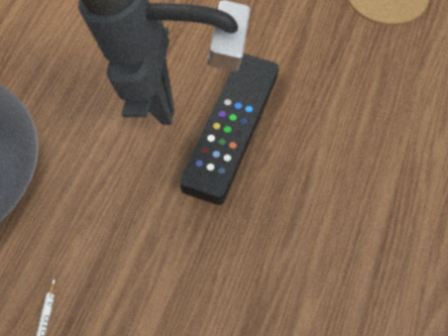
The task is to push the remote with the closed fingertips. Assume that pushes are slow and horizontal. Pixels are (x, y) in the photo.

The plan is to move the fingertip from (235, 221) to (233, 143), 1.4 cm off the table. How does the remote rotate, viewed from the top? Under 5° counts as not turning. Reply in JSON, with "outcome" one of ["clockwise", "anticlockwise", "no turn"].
{"outcome": "clockwise"}
